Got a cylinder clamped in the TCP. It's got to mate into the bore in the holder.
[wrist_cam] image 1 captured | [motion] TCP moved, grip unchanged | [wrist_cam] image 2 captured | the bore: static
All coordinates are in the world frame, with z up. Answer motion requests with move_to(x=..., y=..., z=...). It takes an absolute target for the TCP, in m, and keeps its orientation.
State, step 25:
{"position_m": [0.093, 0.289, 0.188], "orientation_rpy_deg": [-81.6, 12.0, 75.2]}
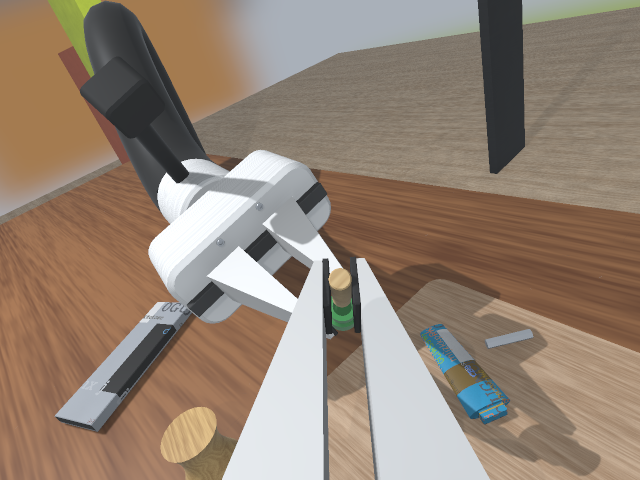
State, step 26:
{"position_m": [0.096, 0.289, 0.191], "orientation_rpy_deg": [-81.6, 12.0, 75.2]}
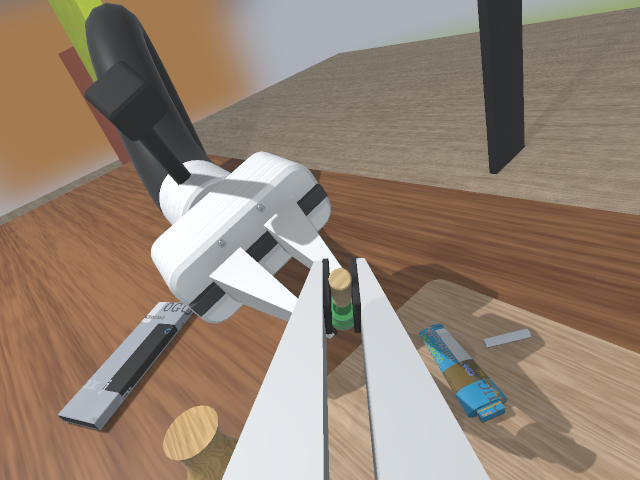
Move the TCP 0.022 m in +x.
move_to(x=0.118, y=0.289, z=0.191)
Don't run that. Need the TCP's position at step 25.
[0.093, 0.289, 0.188]
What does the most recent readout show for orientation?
[-81.6, 12.0, 75.2]
